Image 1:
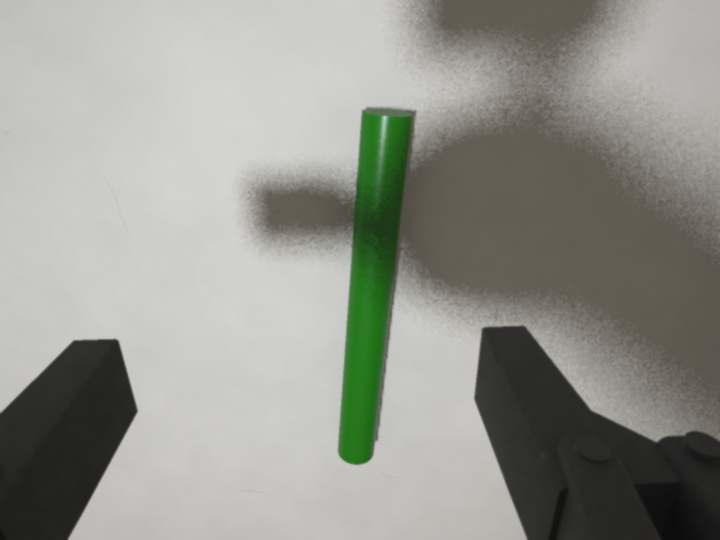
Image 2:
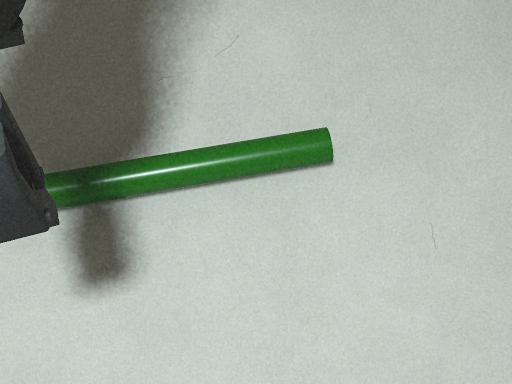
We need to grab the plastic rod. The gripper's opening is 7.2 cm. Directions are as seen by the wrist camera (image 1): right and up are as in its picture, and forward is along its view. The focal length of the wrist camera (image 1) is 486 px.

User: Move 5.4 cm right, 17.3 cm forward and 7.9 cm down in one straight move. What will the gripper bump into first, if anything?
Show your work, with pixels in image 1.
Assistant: Path of the gripper's tip: (305, 371) to (435, 447)
Height above the table: 12.6 cm to 0.7 cm
After 17.7 cm, a finger hits the plastic rod at (359, 434).
Answer: The plastic rod
